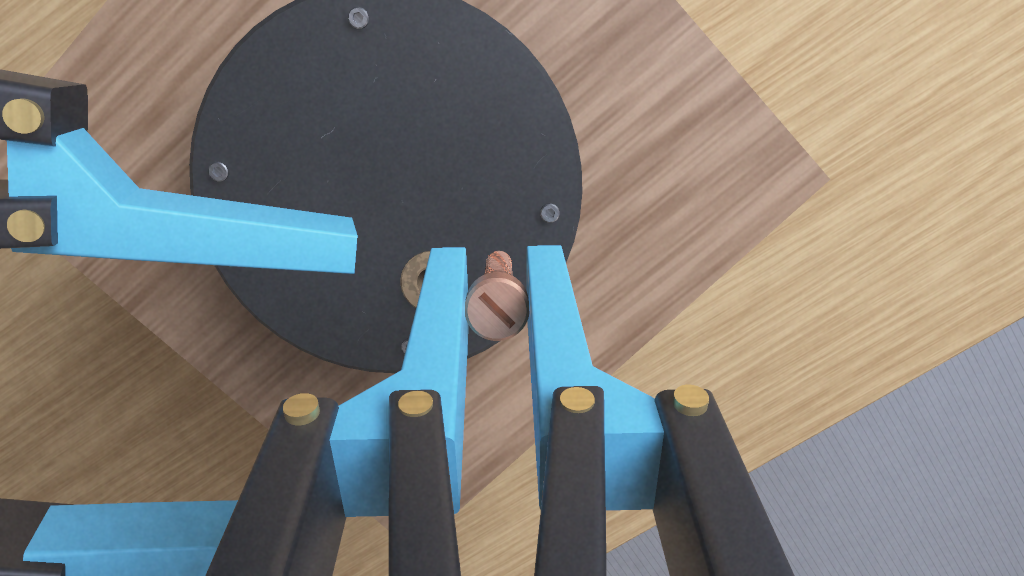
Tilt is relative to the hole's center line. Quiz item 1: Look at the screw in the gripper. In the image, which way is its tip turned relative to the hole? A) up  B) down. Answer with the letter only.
B
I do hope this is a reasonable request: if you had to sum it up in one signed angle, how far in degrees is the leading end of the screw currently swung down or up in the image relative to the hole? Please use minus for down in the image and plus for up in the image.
-3°
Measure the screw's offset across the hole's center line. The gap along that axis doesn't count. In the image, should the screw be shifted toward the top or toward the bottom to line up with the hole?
Toward the bottom
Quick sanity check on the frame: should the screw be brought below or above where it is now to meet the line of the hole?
Below
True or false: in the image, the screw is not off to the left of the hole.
True
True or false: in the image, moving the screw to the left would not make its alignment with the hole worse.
True
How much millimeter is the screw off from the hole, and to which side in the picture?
17 mm to the right
